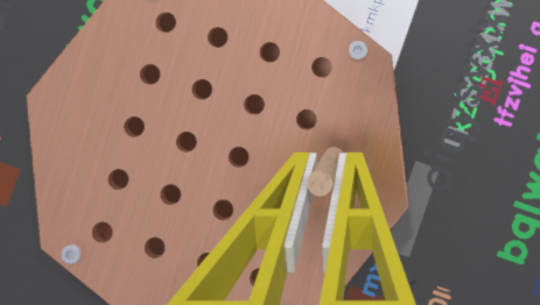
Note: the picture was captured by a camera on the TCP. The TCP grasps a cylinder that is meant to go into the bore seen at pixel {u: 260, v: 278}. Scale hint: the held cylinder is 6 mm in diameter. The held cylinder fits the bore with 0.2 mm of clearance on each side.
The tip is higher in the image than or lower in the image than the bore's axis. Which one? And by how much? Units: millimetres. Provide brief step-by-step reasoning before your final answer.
Tip at [333, 157], bore at [260, 278]
Gap along the axis ≈ 10.5 mm
Pushed straight in, it lands at [337, 151]
Its miss has a component of 126.6 px toward the top of the picture
Scale that way ≈ 3.35 px/mm
Offset = 126.6 / 3.35 = 37.8 mm
So: 37.8 mm higher

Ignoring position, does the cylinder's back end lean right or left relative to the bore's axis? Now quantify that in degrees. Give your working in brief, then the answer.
Tip at [333, 157]
30 mm back along its center line: [322, 179]
If it were straight, that would be at [320, 177]
The difference has a component of 1.3 px right
At about 4.18 px/mm, that's 1.3 / 4.18 = 0.3 mm
Its back end leans asin(0.3 / 30) = 1° that way, so its tip points left
So: 1 degree right

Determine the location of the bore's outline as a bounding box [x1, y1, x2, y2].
[249, 267, 270, 288]

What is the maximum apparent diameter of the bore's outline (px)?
21

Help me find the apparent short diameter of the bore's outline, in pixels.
21

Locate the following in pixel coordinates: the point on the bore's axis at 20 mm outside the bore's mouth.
[243, 304]

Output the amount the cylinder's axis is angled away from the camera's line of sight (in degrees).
11

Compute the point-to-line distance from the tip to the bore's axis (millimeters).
44.2
